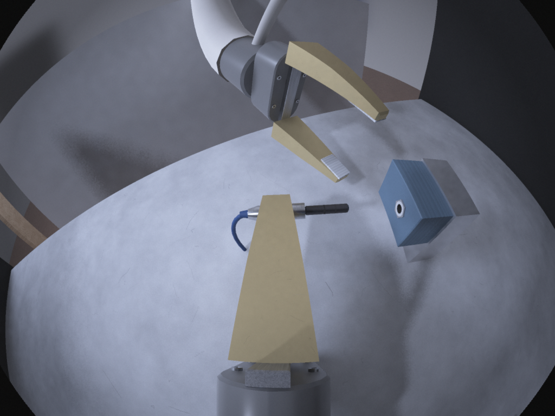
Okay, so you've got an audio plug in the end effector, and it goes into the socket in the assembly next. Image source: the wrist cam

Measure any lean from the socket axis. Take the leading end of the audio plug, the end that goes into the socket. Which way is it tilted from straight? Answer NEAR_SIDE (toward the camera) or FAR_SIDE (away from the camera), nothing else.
NEAR_SIDE
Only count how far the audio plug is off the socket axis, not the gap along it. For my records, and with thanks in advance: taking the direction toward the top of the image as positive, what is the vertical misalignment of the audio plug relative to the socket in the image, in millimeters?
+2.2 mm
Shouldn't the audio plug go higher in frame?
No
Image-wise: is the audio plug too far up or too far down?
Too far up
